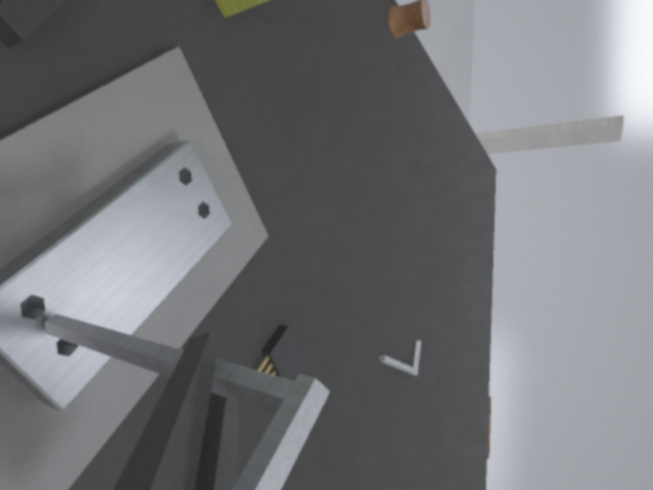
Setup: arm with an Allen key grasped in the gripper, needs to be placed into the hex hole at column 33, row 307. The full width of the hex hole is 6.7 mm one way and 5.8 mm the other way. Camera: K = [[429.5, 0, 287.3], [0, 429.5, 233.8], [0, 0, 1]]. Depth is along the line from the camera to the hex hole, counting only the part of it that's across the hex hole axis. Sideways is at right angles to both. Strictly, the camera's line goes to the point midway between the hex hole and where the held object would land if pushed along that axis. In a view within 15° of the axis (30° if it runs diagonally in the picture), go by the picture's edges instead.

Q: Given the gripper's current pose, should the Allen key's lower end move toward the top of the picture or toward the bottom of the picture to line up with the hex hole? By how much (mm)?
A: Up, 3.0 mm
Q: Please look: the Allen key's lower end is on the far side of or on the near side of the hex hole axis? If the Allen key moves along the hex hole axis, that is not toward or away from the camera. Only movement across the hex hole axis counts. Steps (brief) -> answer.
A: Tip at [55, 324], hex hole at [33, 307]
Gap along the axis ≈ 1.8 mm
Pushed straight in, it lands at [52, 323]
Its miss has a component of 24.0 px to the far side
Scale that way ≈ 3.85 px/mm
Offset = 24.0 / 3.85 = 6.2 mm
Answer: Far side
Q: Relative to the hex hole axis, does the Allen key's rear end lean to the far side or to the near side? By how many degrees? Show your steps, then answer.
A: If it were straight, the Allen key would be seen about 28° from end-on
It's seen about 28° from end-on
Its rear end leans 28 - 28 = 0°
Answer: 0 degrees
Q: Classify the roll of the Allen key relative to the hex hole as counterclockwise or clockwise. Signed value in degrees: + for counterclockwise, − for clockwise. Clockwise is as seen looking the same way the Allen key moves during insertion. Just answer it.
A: 0
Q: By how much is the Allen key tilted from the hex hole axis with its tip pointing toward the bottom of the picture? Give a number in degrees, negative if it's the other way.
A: -2
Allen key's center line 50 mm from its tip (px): [181, 364]
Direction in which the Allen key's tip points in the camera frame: [-0.80, -0.03, 0.59]
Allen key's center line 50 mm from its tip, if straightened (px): [186, 356]
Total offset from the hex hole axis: 6.9 mm
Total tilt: 2 degrees
